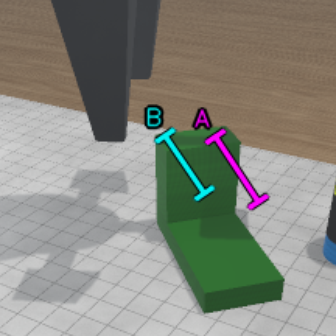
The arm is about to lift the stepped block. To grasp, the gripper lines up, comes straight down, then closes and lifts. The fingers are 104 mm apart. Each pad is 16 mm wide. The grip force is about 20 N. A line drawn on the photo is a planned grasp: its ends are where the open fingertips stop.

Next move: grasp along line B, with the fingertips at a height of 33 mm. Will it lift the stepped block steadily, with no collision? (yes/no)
no
